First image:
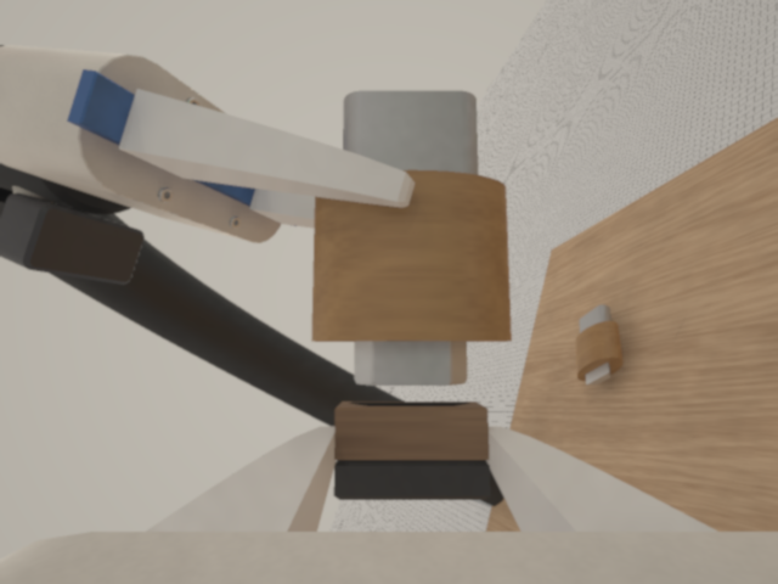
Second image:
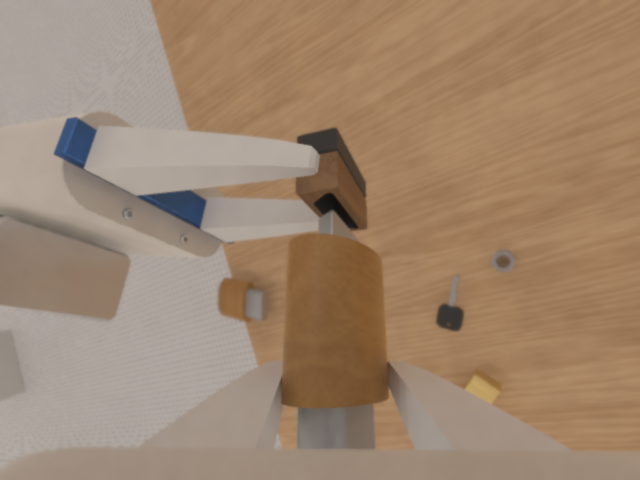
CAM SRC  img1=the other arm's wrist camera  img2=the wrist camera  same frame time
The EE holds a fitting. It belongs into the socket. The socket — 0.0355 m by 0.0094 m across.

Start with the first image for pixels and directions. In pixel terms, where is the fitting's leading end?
[411, 384]

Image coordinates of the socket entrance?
[410, 404]

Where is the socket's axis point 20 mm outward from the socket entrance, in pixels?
[409, 333]

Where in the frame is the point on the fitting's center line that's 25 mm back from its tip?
[410, 298]

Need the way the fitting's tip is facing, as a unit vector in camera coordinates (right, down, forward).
[0.00, 0.99, -0.13]

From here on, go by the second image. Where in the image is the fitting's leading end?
[337, 227]

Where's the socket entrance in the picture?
[335, 214]

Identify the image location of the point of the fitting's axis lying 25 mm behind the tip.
[338, 294]

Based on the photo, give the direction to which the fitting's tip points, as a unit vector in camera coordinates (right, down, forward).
[0.01, -0.95, 0.33]

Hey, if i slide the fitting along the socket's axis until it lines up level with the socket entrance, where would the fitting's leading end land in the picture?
[337, 214]

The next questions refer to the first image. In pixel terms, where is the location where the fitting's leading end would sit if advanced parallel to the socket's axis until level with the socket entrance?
[411, 403]

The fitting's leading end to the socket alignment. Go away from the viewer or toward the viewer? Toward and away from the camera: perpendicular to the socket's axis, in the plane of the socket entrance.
toward
